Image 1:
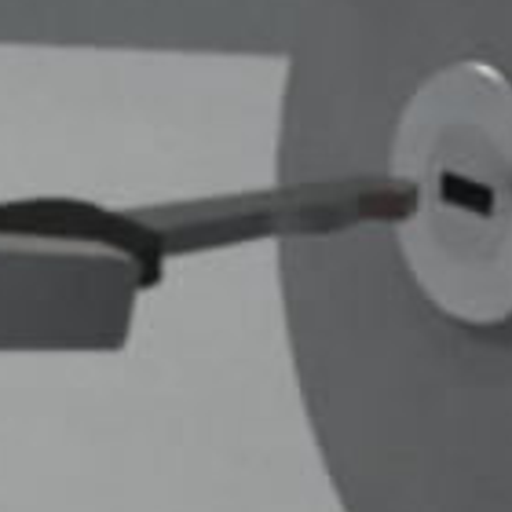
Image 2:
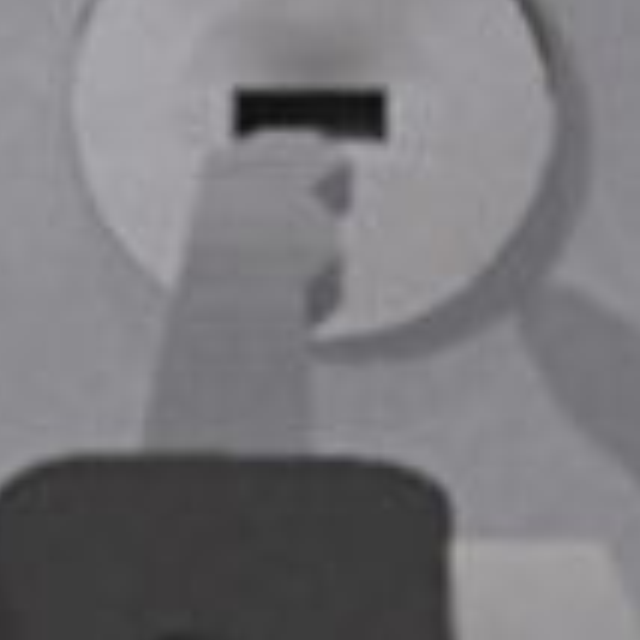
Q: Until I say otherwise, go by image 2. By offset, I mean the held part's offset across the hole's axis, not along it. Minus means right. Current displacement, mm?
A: 0.6 mm

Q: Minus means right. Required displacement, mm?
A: -0.6 mm

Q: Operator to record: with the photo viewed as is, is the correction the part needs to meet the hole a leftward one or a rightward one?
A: Rightward

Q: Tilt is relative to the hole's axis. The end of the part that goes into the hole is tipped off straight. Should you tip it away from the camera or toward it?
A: away

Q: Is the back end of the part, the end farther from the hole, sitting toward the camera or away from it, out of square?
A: Away from it
